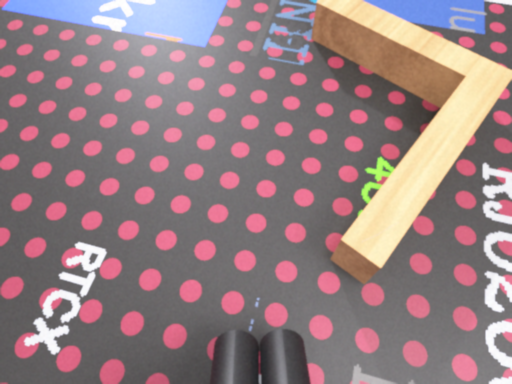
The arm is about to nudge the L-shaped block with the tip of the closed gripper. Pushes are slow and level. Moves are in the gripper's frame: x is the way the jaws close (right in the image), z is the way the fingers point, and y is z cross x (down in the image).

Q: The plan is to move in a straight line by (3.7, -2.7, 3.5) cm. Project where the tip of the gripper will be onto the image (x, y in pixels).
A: (359, 209)

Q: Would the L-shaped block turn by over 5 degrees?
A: No.

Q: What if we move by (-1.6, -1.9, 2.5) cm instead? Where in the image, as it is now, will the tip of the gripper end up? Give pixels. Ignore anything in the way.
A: (210, 247)
